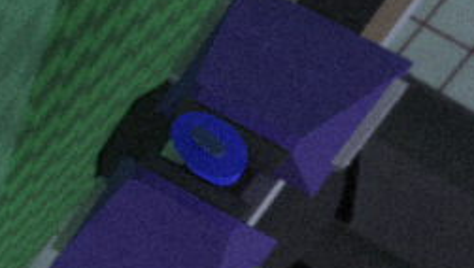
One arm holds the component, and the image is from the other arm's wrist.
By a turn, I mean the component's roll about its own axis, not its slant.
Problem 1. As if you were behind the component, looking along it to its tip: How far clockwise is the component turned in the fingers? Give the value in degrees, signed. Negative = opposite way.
-8
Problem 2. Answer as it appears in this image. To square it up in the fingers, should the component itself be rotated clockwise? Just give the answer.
No
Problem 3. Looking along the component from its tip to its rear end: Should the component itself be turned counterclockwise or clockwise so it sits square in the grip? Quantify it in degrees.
Counterclockwise, 8 degrees
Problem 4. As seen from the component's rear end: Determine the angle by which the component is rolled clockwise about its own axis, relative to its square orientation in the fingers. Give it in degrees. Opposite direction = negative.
-8
